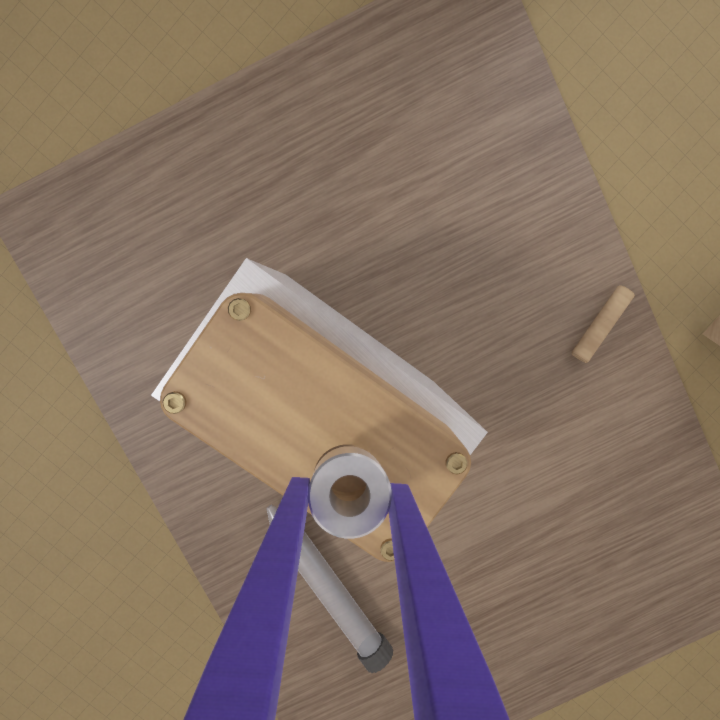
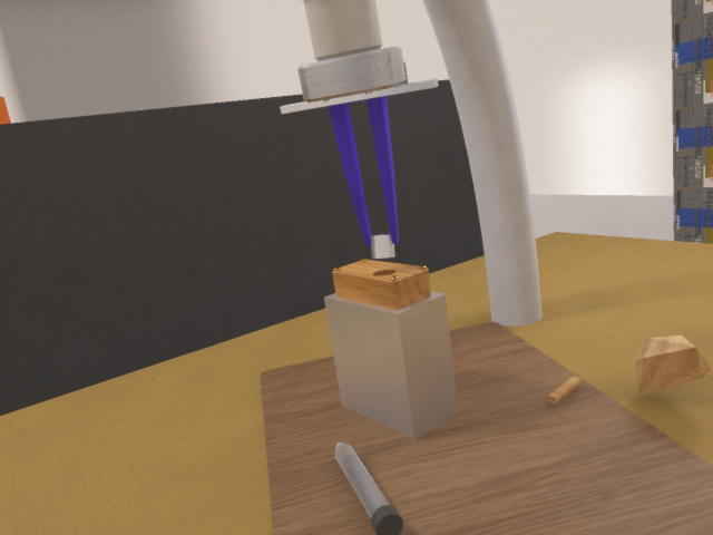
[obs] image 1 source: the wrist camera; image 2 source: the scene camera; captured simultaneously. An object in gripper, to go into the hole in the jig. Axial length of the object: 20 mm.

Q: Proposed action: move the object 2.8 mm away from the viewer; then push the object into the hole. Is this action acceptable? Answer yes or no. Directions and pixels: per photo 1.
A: No. Swing the object's back end 12° away from the viewer, pivoting on its leading end. Then make that move, and guide it straight in.
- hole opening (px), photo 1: [347, 477]
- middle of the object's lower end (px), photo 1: [348, 483]
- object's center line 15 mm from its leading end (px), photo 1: [349, 492]
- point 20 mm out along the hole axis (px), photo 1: [347, 503]
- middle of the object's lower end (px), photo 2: [383, 257]
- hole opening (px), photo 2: [384, 272]
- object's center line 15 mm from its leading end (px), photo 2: [382, 240]
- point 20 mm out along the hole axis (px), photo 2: [381, 250]
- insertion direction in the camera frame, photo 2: [0.14, 0.96, 0.23]
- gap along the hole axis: 12.6 mm
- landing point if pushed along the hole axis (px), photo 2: [385, 271]
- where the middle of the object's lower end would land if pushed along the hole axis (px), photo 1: [348, 468]
